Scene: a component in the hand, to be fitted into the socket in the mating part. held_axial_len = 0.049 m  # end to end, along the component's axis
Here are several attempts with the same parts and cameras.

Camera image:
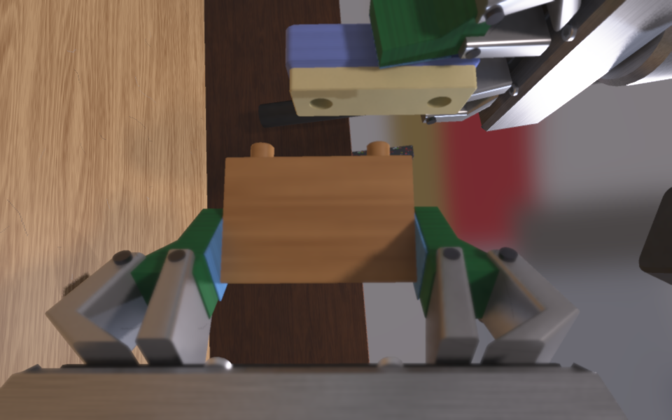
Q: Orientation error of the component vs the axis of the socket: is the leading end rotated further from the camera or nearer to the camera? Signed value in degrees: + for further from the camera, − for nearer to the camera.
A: 0
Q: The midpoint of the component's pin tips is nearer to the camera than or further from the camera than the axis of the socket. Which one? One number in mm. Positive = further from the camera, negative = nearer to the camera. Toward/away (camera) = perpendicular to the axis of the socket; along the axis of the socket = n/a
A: 3.6
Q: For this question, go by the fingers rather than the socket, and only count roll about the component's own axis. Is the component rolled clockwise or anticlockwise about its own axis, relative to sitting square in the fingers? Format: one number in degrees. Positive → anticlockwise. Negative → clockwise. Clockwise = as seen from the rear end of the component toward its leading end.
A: 0
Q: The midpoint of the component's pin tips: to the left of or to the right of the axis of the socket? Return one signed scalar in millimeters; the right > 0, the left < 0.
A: -21.7

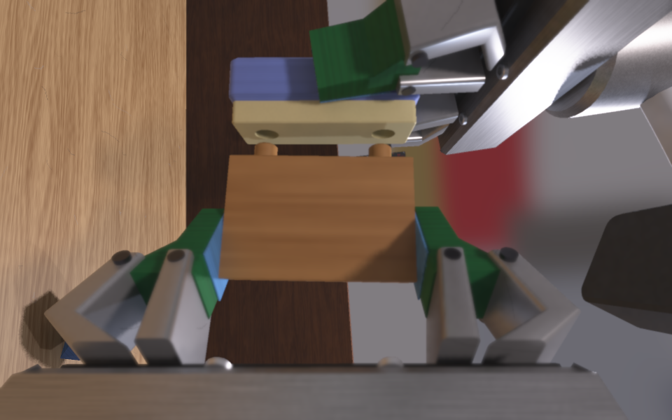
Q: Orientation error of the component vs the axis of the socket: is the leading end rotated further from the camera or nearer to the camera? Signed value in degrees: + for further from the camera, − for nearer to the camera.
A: 3
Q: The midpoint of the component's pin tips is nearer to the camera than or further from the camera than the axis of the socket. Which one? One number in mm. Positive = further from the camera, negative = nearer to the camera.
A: 3.4
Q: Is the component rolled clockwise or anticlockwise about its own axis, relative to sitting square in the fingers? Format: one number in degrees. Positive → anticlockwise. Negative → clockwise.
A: 0
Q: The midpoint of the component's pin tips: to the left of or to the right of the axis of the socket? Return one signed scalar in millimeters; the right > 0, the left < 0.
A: -0.8

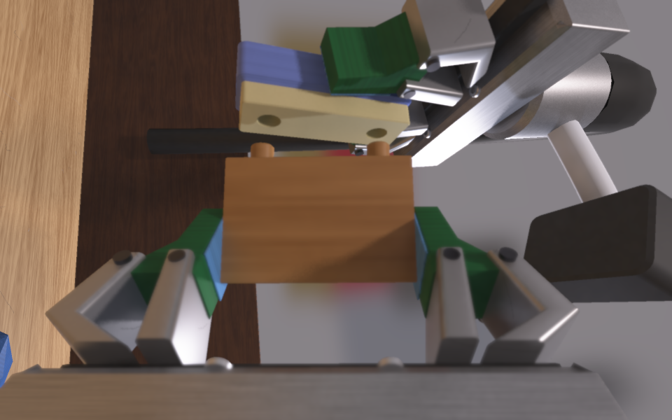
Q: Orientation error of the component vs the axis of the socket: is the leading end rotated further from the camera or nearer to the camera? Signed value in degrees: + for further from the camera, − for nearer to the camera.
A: -7
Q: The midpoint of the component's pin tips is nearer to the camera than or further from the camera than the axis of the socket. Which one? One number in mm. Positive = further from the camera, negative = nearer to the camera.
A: -2.0
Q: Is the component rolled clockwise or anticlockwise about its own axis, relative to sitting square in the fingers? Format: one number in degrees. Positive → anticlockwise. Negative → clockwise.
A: 0
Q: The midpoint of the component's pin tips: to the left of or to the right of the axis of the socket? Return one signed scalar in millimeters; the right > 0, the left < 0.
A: -2.4
